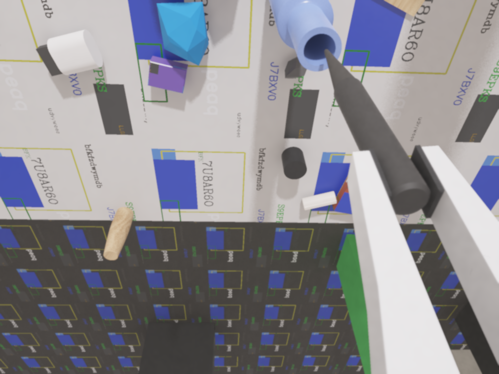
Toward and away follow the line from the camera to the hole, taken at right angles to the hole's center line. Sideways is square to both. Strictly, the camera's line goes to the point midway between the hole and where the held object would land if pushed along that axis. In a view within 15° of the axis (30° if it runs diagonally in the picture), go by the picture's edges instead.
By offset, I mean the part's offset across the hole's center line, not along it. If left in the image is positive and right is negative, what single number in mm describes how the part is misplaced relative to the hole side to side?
-2.4 mm
